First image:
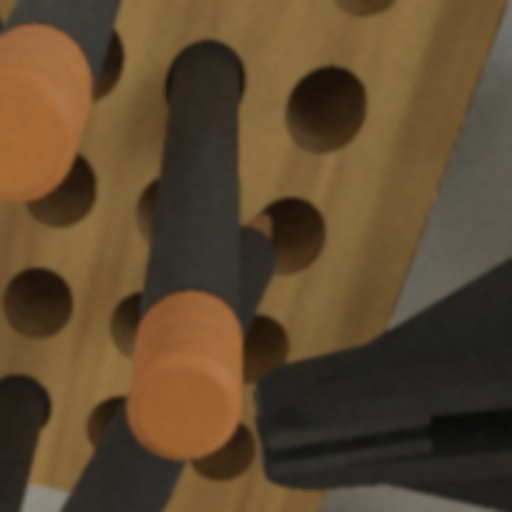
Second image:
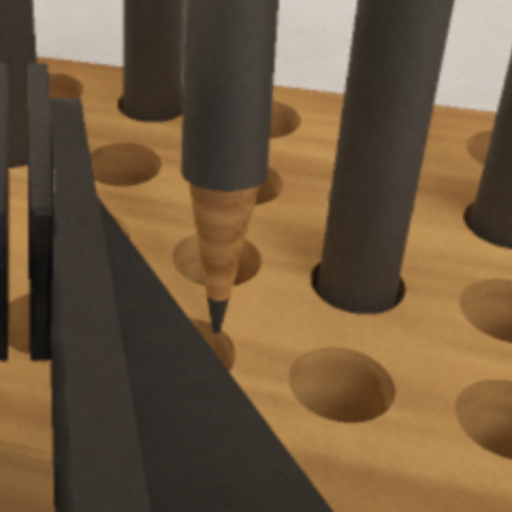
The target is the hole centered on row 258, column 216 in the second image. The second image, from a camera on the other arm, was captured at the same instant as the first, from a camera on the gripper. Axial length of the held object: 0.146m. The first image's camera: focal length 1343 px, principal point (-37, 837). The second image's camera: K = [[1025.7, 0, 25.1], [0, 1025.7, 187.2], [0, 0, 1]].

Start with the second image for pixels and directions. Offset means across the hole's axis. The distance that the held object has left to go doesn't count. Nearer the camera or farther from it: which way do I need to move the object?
Farther from it.
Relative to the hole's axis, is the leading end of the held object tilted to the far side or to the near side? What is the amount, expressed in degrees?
Near side, 10.3°
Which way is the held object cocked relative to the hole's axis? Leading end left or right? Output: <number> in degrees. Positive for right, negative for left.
0.8
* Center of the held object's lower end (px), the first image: (267, 213)
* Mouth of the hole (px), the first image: (173, 212)
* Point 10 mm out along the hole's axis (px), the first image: (170, 235)
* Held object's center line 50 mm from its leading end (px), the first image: (195, 351)
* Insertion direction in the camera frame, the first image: [0.15, -0.66, 0.74]
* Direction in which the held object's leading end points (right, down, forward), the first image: [0.32, -0.64, 0.69]
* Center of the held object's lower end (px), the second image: (216, 331)
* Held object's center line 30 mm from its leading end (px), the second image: (228, 79)
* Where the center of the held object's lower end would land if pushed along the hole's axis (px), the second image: (216, 333)
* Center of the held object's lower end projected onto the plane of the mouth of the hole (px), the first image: (267, 212)
